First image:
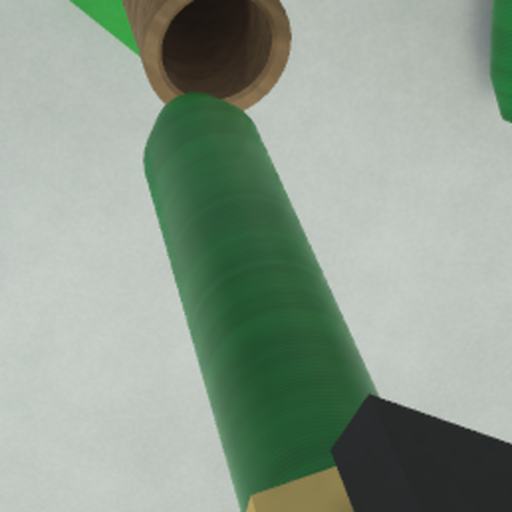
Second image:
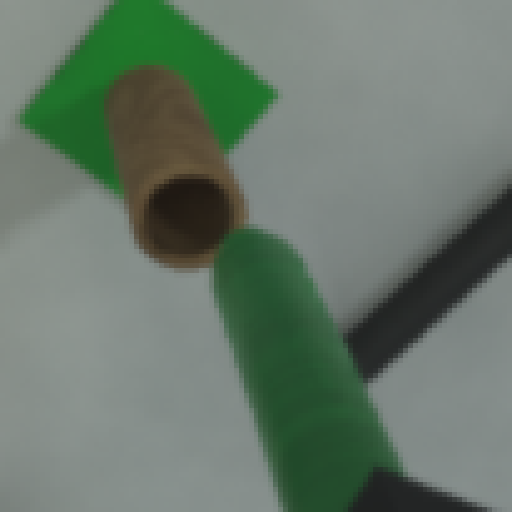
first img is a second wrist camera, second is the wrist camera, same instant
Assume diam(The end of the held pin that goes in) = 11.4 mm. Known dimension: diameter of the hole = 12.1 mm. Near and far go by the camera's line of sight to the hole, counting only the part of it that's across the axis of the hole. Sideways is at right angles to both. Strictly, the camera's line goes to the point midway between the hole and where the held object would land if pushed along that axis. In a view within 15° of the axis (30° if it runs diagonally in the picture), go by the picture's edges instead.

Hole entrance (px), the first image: (217, 49)
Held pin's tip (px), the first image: (191, 128)
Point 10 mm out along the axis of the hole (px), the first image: (232, 83)
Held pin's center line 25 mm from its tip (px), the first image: (233, 242)
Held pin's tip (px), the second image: (247, 254)
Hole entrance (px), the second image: (189, 217)
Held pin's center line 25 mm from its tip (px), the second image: (286, 348)
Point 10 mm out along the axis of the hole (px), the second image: (199, 246)
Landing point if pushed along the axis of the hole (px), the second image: (226, 205)
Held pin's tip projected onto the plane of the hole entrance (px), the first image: (169, 66)
